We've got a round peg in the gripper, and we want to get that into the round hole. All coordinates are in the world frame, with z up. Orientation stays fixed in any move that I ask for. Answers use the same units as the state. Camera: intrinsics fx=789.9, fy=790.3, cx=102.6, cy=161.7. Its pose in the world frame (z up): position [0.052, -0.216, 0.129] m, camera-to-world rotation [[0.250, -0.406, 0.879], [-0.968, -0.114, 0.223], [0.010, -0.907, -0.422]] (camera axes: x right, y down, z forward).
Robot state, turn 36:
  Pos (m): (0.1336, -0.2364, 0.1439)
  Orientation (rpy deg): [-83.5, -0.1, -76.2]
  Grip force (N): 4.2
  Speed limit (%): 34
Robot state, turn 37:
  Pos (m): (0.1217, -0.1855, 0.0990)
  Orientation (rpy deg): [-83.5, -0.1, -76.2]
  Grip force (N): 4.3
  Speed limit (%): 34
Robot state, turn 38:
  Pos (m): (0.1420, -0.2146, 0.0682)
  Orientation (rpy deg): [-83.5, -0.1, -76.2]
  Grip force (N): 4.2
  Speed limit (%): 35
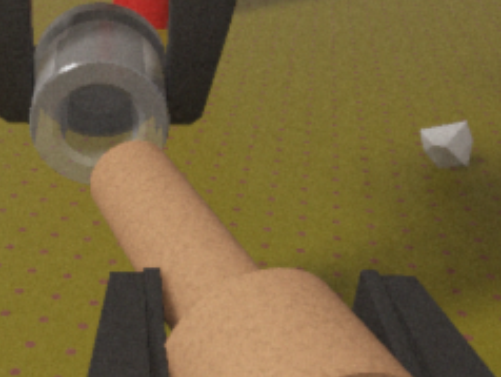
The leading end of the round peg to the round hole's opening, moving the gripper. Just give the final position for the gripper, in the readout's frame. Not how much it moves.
(0.1541, -0.2063, 0.0713)
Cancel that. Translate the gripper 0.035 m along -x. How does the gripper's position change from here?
(-0.0350, 0.0000, 0.0000)
